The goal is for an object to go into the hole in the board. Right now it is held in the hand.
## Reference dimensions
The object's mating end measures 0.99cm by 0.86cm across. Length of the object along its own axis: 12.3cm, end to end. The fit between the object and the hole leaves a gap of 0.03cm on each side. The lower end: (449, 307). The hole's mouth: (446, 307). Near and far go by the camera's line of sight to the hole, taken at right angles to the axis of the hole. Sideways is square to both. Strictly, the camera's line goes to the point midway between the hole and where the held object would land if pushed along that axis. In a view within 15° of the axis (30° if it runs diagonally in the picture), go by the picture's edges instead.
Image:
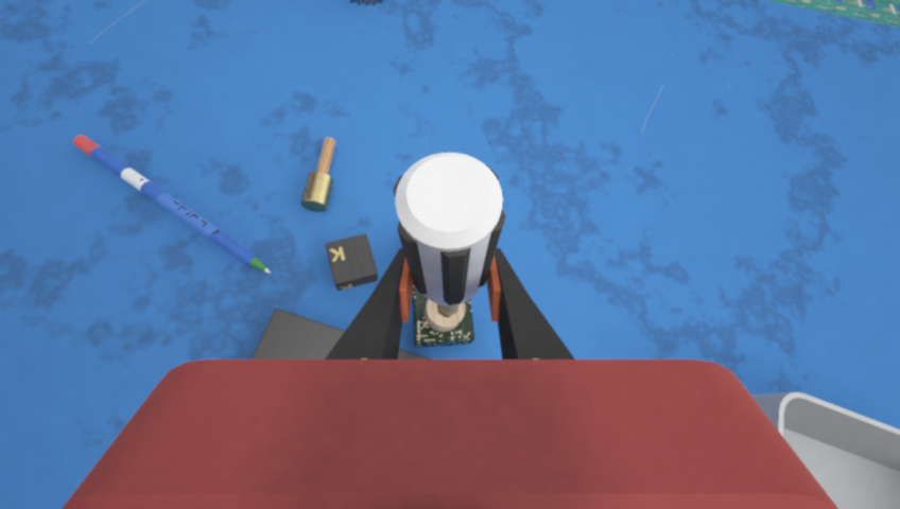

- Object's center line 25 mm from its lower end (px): (449, 294)
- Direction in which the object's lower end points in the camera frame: [0.00, 0.33, 0.94]
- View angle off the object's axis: 13 degrees
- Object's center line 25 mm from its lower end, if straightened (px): (457, 293)
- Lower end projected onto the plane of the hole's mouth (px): (446, 311)
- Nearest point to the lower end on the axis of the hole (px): (448, 302)
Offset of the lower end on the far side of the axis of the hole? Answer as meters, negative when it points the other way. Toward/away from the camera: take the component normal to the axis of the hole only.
-0.0019
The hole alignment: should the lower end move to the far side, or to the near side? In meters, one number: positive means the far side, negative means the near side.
0.0019
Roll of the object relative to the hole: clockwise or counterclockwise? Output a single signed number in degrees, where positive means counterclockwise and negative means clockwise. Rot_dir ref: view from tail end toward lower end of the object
-5
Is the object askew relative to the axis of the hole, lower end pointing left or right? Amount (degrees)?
6 degrees right
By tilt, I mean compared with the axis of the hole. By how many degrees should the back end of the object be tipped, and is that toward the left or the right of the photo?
6°, toward the right.
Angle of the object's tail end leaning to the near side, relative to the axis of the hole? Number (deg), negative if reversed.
5
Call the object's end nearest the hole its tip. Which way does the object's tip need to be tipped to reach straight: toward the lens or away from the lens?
Toward the lens, by 5°.
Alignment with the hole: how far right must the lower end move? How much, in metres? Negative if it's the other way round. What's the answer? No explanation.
-0.0014
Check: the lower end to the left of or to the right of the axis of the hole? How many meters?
0.0014 m right
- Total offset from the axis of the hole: 0.0024 m
